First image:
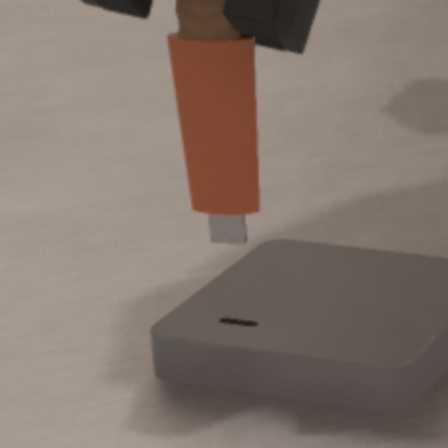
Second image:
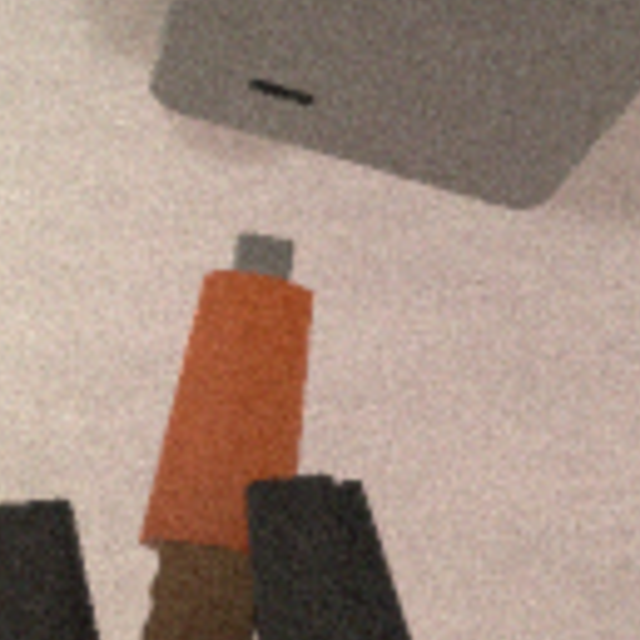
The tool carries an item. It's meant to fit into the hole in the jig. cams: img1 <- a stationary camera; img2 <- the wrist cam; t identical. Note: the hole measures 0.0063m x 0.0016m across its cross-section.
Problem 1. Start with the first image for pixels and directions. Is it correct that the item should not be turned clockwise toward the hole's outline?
No
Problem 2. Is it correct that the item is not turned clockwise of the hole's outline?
Yes
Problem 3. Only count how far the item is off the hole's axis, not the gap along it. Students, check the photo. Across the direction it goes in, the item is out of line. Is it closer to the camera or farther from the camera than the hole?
Closer
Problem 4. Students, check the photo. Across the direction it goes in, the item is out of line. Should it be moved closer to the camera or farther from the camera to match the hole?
Farther
